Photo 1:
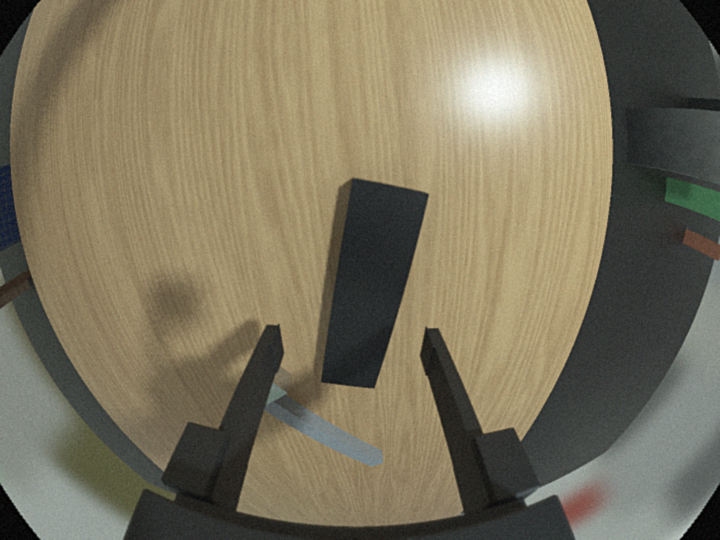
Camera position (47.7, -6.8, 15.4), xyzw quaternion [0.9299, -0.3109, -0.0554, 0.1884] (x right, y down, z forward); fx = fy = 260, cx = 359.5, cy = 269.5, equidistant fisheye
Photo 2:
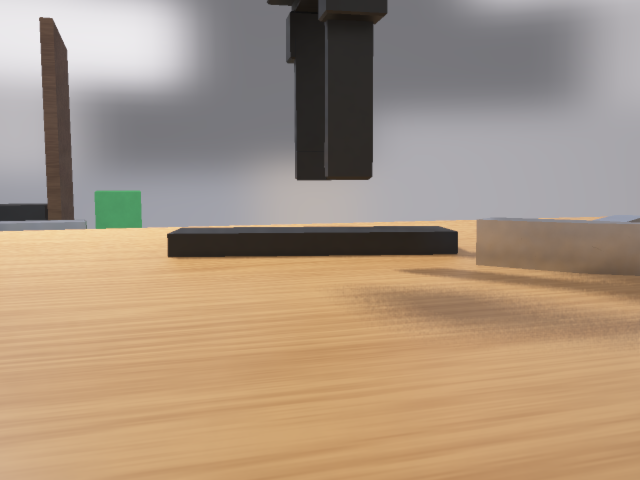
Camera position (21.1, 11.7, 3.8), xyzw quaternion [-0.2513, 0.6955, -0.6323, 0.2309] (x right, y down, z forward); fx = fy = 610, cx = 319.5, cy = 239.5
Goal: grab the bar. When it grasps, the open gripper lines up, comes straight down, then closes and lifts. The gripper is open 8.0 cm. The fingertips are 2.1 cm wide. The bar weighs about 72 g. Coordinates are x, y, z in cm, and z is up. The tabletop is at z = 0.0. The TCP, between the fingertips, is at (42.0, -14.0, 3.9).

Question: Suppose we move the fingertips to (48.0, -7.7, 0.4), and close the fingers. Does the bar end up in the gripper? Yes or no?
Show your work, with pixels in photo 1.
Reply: Open fingertips: (300, 175) and (438, 180)
Their height above the table: 0.4 cm
Way in: clear.
The fingers overlap it by 0.8 cm from their tips.
Width at the pads: 4.2 cm
Once gripped, the pads press on it head-on.
Weight: about 72 g
Center of mass: (365, 301), 7.4 cm horizontally from the middle of where it's gripped
The pads can hold that.
Answer: Yes

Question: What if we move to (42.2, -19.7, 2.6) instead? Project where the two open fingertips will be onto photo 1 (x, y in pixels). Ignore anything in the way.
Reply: (348, 377) and (457, 373)

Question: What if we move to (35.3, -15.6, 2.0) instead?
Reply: (245, 373) and (347, 381)
